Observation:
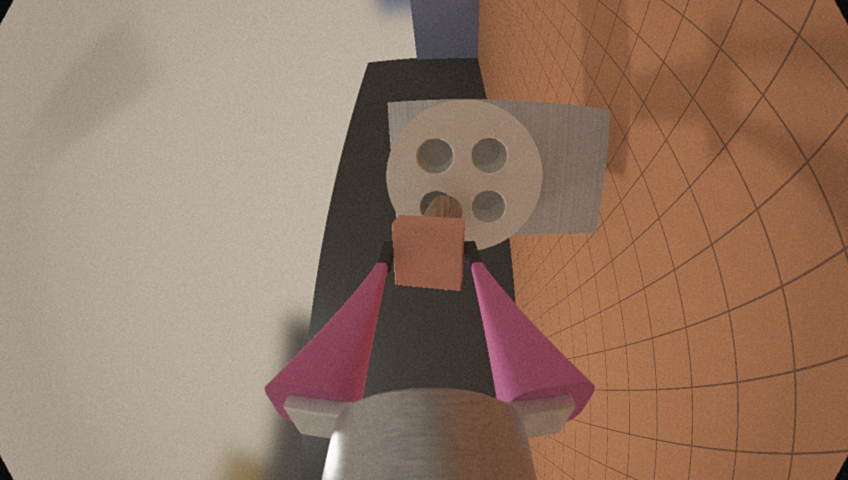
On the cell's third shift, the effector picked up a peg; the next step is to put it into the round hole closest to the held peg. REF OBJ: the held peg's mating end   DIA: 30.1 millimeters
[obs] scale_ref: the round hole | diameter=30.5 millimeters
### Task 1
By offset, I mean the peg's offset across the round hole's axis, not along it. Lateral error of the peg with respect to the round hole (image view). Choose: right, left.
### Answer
Right

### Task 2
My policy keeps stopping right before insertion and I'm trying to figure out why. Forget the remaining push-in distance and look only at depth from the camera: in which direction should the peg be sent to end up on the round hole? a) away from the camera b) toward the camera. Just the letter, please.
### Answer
b

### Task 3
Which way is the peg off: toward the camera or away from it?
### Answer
Away from the camera, 1.8 mm.

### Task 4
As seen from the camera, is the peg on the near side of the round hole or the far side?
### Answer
far

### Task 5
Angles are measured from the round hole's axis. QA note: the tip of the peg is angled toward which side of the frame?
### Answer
Right
